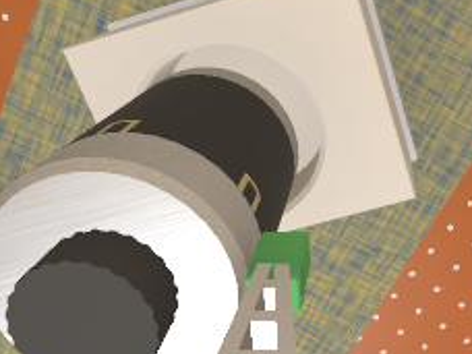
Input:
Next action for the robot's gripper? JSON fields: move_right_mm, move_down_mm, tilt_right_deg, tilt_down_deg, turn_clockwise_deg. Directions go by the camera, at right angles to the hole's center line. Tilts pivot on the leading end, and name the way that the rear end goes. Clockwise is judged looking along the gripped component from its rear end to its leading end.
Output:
{"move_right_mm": 1.9, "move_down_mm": -0.4, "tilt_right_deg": 0, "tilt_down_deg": 0, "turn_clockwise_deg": 0}

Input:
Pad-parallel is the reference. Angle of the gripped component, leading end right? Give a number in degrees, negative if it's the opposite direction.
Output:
0
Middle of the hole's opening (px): [228, 138]
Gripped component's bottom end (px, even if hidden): [215, 149]
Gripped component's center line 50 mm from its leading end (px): [166, 215]
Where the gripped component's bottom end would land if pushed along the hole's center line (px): [222, 139]
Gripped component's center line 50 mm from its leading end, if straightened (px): [166, 215]
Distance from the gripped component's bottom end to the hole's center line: 1.9 mm
